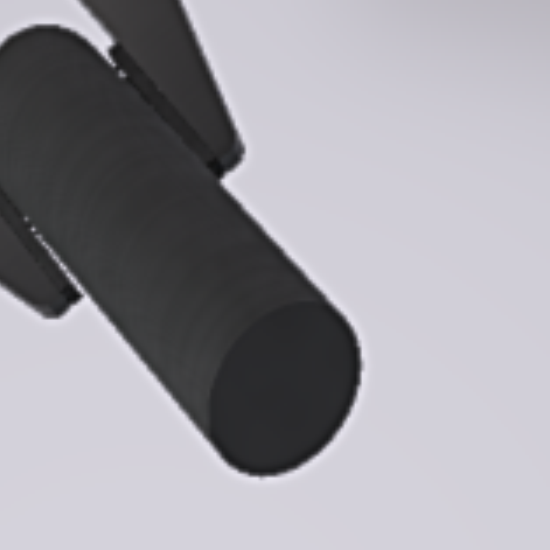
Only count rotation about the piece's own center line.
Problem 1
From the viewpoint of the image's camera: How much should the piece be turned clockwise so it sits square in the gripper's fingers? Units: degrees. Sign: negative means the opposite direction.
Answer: -8
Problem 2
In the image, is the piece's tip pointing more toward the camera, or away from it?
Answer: Toward
